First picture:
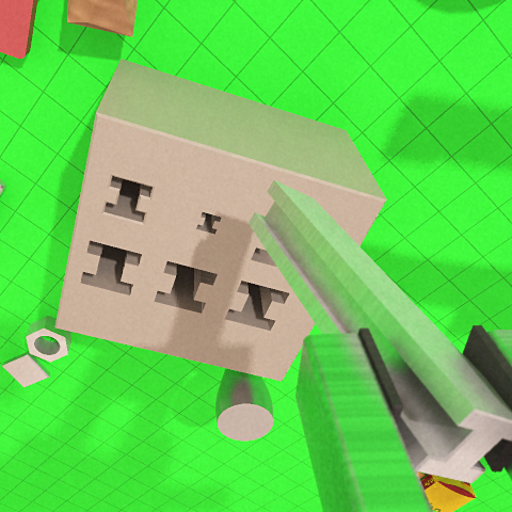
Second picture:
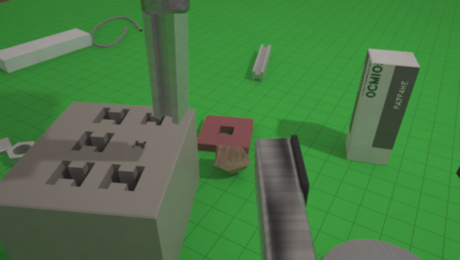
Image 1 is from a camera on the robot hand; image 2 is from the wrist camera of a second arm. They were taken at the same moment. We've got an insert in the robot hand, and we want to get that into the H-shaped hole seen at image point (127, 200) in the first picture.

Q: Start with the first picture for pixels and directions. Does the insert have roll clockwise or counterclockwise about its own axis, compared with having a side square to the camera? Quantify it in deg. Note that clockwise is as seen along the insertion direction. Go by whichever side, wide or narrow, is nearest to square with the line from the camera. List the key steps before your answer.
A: Across its tip, its midline runs from [267, 230] to [293, 188]
Square to the camera, that would run from [260, 226] to [300, 193]
So it's rolled about 23° counterclockwise
=> Counterclockwise, 23 degrees

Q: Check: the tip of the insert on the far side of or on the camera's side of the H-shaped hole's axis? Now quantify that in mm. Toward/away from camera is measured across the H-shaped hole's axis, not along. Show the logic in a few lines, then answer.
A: The first picture: tip at [280, 210], H-shaped hole at [127, 200]
The second picture: tip at [171, 113], H-shaped hole at [153, 118]
Let g be the gap along the axis, d the offset away from the first picture's camera, and s the offset to the right in the first picture
s ≈ 41.4 mm
In the first picture it looks -7.1 mm out along the axis: 0.46 g + 0.86 d - 0.24 s = -7.1
In the second picture it looks 1.3 mm out along the axis: 0.84 g + 0.04 d - 0.54 s = 1.3
Solving: g = 28.7 mm, d = -12.1 mm
=> Camera's side, 12.1 mm

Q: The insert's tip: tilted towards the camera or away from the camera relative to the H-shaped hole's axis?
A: Away

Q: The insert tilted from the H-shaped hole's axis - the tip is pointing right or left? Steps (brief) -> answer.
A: Tip at [280, 210]
50 mm back along its center line: [378, 331]
If it were straight, that would be at [312, 343]
The difference has a component of 65.6 px right
At about 5.79 px/mm, that's 65.6 / 5.79 = 11.3 mm
Its back end leans asin(11.3 / 50) = 13° that way, so its tip points left
=> Left

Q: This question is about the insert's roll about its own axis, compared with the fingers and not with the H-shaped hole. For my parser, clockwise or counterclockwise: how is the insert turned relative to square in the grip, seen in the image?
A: clockwise

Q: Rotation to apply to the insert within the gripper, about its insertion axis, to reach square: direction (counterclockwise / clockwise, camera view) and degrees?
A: counterclockwise, 29°

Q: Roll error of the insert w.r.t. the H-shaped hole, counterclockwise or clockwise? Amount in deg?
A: Clockwise, 11 degrees

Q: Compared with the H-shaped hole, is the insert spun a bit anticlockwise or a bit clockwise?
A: clockwise

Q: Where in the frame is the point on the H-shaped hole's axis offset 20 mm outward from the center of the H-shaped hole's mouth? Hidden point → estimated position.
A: [120, 233]

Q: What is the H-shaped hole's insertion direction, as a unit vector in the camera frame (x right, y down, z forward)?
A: [0.03, -0.62, 0.78]

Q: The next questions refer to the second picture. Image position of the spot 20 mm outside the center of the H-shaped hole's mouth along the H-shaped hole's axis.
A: [148, 88]

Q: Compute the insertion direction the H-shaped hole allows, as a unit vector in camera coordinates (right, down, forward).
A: [-0.01, 0.82, 0.57]

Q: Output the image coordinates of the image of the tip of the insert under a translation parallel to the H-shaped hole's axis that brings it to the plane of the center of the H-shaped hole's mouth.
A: [177, 160]

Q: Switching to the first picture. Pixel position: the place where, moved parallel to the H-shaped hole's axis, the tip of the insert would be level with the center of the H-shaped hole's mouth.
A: [269, 164]

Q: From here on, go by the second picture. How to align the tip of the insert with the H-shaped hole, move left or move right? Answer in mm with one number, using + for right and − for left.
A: -9.9

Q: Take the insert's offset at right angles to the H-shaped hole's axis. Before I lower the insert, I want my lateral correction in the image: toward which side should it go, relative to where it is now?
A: The left.
